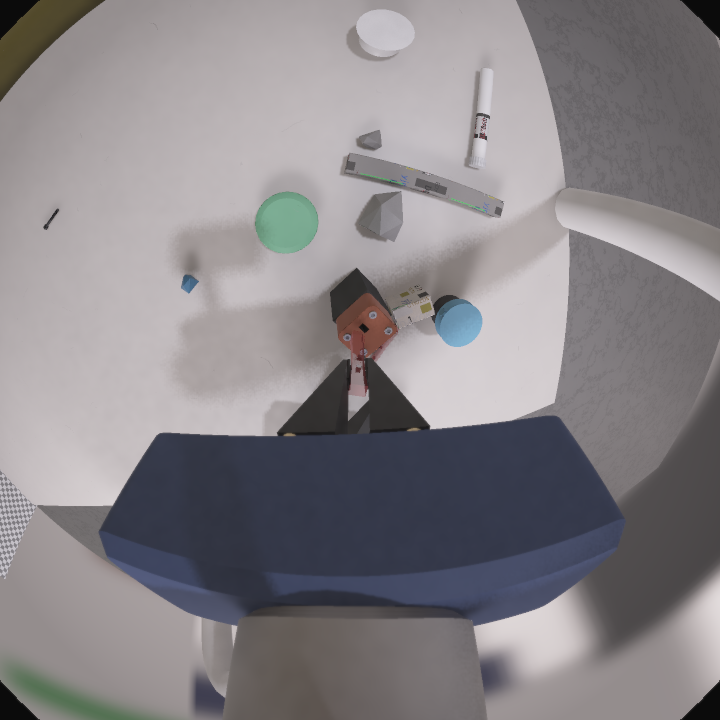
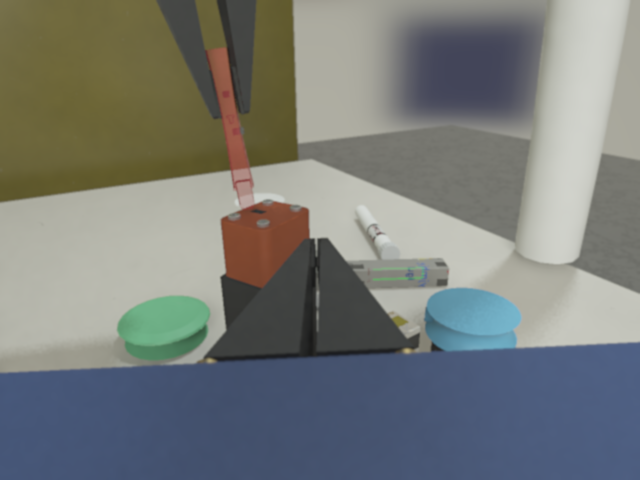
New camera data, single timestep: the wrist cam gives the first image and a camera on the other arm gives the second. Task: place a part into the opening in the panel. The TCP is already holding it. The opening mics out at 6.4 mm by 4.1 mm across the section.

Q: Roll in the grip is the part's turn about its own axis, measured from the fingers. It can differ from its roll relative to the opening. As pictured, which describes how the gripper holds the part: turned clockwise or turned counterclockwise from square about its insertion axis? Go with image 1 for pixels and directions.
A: It's held turned clockwise from square.
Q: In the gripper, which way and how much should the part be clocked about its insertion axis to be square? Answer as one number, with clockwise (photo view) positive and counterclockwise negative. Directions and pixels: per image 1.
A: -14.4°
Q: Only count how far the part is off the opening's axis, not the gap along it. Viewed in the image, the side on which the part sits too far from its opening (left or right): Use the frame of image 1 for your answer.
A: Left
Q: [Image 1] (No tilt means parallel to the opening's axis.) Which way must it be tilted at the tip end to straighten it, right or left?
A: left
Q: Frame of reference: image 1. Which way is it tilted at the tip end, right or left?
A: right
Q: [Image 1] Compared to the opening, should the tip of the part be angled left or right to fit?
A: Left.
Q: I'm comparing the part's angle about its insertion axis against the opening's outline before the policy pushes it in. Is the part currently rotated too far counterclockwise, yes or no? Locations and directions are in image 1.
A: Yes.
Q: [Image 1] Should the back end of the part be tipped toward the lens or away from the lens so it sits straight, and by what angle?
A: Away from the lens, 3.1°
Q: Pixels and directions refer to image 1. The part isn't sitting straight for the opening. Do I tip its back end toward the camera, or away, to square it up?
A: Away
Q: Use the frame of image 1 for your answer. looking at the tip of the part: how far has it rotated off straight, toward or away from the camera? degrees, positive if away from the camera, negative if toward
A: +3.1°
